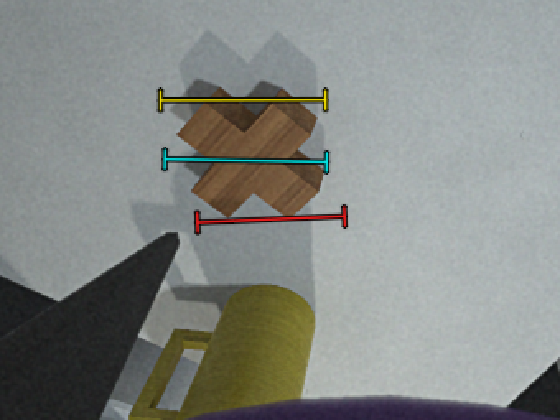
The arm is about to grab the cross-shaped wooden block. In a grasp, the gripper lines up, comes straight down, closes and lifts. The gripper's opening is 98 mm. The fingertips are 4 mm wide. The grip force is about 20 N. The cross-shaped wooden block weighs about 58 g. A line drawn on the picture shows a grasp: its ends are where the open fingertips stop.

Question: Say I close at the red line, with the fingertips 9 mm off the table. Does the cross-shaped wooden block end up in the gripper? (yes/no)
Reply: no
